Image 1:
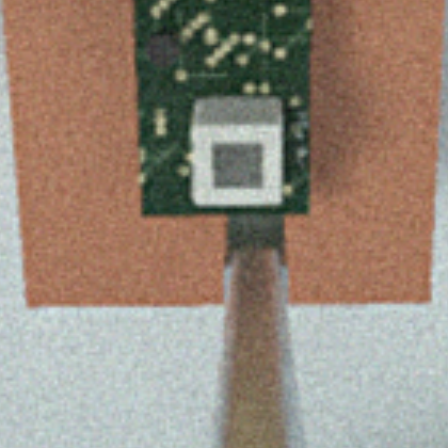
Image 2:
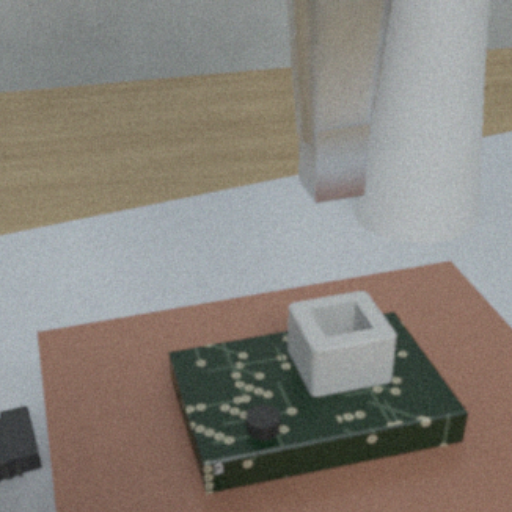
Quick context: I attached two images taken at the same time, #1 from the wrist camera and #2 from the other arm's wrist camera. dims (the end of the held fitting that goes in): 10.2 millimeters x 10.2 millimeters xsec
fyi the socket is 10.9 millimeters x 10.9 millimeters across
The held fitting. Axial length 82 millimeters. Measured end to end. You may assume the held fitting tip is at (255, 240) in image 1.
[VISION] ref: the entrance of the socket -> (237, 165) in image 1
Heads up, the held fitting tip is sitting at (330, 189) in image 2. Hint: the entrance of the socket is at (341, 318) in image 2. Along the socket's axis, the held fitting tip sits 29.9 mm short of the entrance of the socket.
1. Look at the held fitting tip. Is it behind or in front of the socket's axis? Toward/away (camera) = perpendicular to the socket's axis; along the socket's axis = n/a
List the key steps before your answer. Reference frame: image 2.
Image 2: leading end at (330, 189), socket at (341, 318)
Image 1: leading end at (255, 240), socket at (237, 165)
Let g be the gap along the axis, d the offset away from image 2's camera, and s the offset to the right in image 2
s ≈ -3.5 mm
In image 2 it looks 25.8 mm out along the axis: 0.82 g + 0.58 d + 0.01 s = 25.8
In image 1 it looks 3.6 mm across the axis (right is positive): 0.94 d - 0.33 s = 3.6
Solving: g = 29.7 mm, d = 2.6 mm
Answer: behind
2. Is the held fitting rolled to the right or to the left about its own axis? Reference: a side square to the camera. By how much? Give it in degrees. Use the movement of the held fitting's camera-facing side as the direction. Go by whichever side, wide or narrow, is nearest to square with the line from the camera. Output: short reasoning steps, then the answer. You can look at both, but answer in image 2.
Across its leading end, its midline runs from (307, 192) to (354, 185)
Square to the camera, that would run from (306, 188) to (355, 189)
So it's rolled about 21° to the right
Answer: right, 21 degrees
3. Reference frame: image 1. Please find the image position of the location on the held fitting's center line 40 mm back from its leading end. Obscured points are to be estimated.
(257, 417)
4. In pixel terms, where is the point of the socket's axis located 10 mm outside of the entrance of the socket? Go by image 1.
(236, 191)
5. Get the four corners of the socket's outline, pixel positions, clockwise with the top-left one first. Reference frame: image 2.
(309, 309), (355, 301), (374, 328), (325, 337)
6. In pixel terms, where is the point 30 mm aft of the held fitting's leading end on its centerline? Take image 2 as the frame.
(337, 34)
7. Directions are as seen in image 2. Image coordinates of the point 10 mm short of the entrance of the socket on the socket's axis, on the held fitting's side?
(343, 280)
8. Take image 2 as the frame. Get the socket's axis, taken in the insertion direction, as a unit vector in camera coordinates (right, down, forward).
[0.06, 0.78, 0.62]
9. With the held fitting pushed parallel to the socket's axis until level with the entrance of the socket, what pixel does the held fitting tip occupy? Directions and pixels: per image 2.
(325, 311)
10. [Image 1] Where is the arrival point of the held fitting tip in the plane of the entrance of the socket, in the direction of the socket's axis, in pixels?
(254, 155)
